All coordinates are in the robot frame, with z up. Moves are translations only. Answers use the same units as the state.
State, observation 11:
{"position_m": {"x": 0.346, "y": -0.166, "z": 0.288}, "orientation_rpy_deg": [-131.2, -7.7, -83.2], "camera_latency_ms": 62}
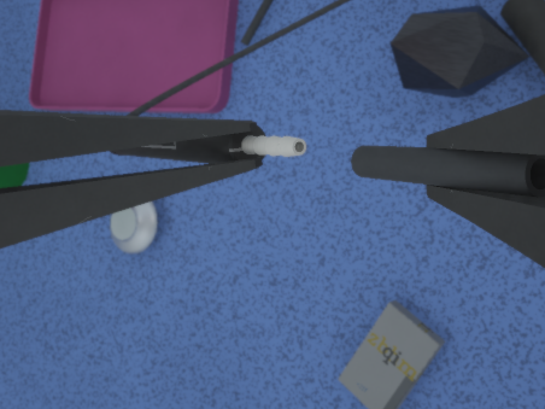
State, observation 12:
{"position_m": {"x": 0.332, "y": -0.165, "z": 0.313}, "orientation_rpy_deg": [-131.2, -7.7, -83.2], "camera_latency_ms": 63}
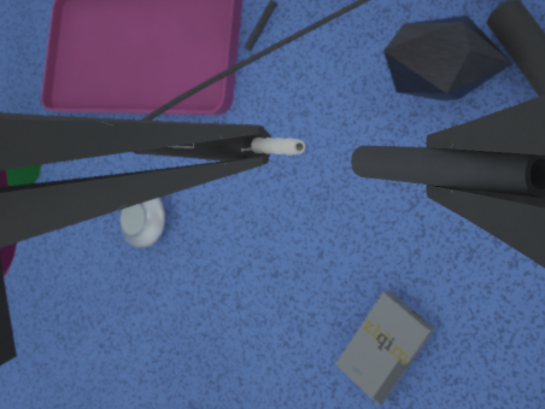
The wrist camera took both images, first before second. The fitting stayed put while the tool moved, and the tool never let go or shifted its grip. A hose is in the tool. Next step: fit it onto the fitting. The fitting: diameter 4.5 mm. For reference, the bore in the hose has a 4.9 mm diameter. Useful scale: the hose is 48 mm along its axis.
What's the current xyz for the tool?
{"x": 0.332, "y": -0.165, "z": 0.313}
